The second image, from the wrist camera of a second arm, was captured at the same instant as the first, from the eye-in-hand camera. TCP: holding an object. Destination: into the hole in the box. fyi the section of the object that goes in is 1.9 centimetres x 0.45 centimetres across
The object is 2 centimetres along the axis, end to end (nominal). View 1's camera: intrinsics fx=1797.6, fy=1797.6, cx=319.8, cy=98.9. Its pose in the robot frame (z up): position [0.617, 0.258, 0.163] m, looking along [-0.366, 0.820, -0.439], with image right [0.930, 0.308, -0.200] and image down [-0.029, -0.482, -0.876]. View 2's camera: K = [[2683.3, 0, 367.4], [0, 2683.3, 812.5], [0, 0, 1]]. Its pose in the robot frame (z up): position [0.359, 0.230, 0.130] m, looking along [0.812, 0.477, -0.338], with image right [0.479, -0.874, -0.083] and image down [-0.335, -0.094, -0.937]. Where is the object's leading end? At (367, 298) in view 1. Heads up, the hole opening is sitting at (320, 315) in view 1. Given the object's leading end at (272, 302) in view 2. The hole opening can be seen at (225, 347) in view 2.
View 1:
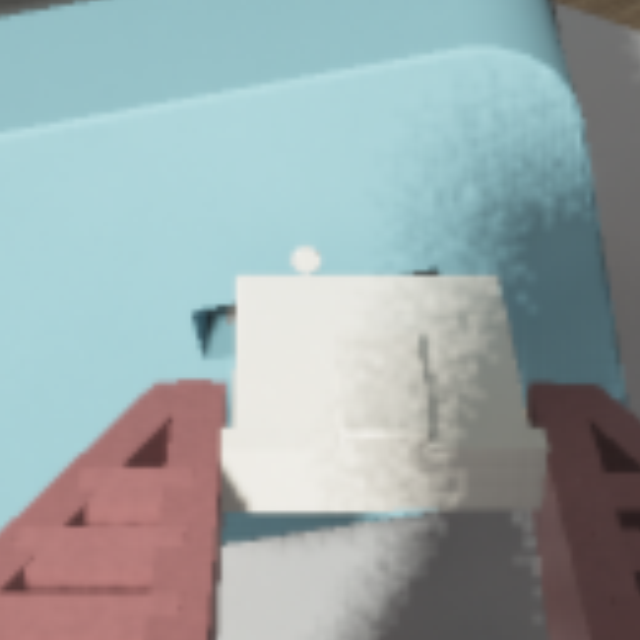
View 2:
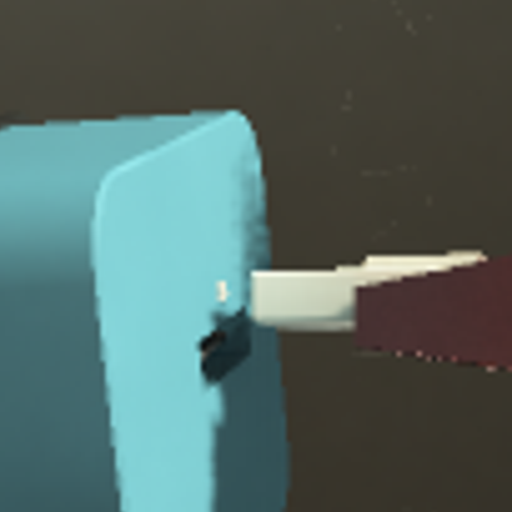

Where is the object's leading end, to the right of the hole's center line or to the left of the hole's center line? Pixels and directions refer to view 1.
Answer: right
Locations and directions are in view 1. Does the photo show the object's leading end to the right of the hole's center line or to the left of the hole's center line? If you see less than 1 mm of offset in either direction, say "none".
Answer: right
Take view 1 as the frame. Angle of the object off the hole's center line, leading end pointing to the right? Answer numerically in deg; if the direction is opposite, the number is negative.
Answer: -1
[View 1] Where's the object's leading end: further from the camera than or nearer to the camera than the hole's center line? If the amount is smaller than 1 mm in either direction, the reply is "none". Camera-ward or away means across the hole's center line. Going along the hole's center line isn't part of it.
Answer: nearer
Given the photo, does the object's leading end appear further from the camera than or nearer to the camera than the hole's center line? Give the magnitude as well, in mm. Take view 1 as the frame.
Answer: nearer, 3.9 mm
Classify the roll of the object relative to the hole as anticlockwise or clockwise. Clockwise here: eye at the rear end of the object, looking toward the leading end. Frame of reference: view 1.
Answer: clockwise
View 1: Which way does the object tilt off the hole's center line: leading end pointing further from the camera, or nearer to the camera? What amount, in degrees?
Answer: nearer, 2°
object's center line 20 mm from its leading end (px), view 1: (383, 478)
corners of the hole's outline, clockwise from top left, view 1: (189, 311), (439, 267), (450, 319), (204, 361)
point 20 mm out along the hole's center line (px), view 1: (320, 483)
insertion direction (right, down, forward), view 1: [0.00, -0.45, 0.89]
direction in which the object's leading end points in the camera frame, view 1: [-0.03, -0.47, 0.88]
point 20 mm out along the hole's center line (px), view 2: (440, 336)
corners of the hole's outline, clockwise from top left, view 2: (198, 341), (246, 304), (251, 353), (204, 394)
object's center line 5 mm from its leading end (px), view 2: (325, 301)
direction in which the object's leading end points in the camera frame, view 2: [-0.99, -0.01, 0.17]
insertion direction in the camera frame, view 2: [-0.98, 0.02, 0.19]
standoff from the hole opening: 3.8 mm
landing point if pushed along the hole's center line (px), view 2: (232, 304)
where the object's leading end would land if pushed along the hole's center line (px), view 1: (366, 270)
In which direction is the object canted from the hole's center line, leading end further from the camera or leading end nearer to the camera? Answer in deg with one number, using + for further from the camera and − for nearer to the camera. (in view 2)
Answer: -1
